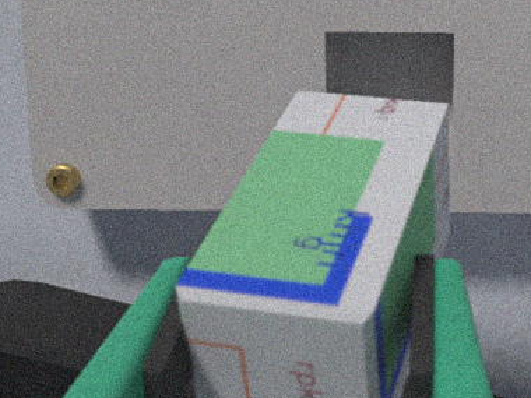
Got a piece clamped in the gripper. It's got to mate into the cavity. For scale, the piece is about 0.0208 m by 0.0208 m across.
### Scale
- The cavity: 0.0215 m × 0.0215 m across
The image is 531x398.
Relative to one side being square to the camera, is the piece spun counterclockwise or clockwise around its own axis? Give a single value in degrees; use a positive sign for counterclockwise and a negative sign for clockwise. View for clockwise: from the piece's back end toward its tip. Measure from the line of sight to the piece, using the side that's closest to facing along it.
22

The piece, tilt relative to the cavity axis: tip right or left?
Right

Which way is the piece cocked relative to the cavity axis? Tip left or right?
Right

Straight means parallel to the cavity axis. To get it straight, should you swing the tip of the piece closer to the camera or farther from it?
farther

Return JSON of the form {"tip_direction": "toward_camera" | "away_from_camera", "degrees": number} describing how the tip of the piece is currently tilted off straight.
{"tip_direction": "toward_camera", "degrees": 18}

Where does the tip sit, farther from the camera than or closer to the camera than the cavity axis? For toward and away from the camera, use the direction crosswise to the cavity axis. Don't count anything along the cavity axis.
Farther

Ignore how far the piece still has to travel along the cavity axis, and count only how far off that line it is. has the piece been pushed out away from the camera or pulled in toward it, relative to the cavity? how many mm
pushed out away from the camera, 1.1 mm

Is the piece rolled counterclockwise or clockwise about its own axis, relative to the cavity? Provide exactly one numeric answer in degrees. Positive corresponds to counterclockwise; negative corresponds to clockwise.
0
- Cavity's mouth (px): [389, 94]
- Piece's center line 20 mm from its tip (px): [335, 251]
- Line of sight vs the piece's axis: 38°
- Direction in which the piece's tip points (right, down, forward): [0.19, -0.44, 0.88]
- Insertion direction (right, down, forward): [0.00, -0.18, 0.98]
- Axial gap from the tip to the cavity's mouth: 28.4 mm
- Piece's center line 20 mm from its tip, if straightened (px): [366, 212]
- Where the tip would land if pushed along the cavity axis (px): [388, 101]
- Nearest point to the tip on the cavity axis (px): [378, 149]
